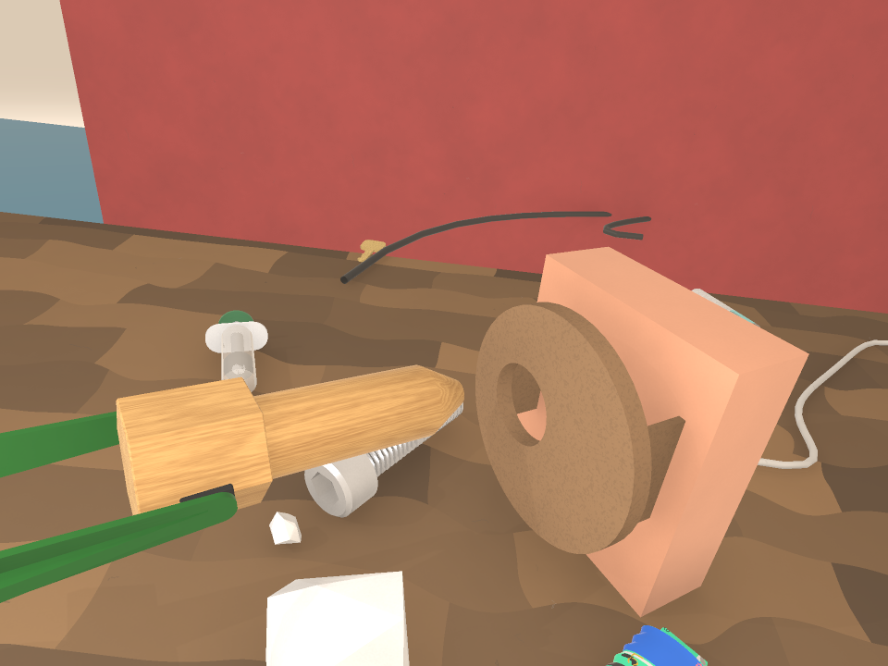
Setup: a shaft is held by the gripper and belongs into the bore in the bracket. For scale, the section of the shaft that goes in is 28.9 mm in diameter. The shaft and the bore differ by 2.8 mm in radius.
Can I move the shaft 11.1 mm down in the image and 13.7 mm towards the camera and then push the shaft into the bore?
No. Tilt the shaft's tail end 6.0 degrees away from the camera, pivoting on its leading end. Then make that move, and push it straight in.
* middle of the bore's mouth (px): [520, 404]
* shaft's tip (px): [456, 392]
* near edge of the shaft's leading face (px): [463, 390]
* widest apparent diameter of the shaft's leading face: 26 px
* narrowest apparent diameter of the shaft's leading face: 14 px
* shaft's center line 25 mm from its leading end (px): [404, 404]
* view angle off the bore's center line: 57.5 degrees
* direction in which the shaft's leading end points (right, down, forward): [0.83, -0.14, 0.54]
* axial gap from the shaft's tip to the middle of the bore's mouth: 19.8 mm
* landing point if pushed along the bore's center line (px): [496, 382]
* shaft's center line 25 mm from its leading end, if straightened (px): [402, 405]
